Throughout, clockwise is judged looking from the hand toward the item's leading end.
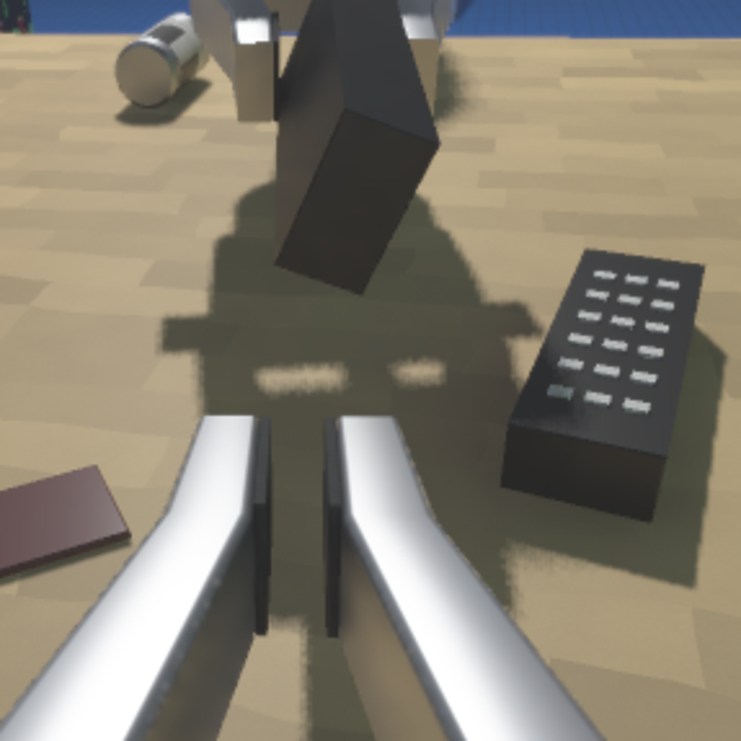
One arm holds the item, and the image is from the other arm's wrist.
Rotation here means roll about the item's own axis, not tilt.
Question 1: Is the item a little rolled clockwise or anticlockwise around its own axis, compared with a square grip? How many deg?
anticlockwise, 22°
